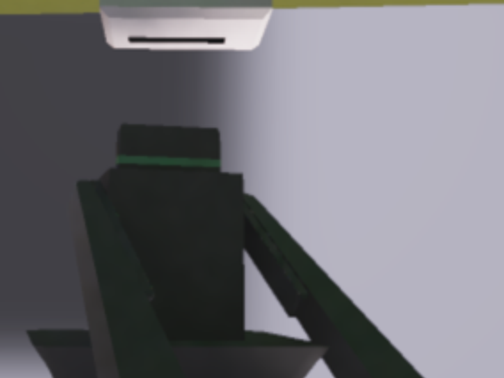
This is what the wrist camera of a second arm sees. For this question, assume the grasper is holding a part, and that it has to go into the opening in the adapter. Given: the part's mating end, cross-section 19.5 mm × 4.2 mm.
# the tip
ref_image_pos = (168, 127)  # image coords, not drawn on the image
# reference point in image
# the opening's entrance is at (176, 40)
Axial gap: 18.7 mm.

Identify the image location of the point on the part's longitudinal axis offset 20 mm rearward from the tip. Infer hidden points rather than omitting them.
(167, 234)

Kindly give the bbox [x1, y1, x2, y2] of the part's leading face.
[119, 123, 218, 131]

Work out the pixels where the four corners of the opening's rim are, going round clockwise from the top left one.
(127, 36), (226, 37), (224, 44), (128, 43)

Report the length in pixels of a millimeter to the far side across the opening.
1.4

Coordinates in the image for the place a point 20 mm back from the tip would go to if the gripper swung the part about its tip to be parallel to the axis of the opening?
(167, 234)

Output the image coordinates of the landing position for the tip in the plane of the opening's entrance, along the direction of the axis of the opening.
(169, 34)

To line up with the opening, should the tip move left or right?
Right

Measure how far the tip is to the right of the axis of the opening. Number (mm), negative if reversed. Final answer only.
-1.5

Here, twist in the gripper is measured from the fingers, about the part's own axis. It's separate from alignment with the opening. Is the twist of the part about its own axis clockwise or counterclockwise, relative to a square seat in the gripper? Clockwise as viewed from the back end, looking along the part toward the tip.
Counterclockwise

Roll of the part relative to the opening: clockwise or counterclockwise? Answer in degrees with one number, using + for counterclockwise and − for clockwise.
-11

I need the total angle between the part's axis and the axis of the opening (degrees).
1
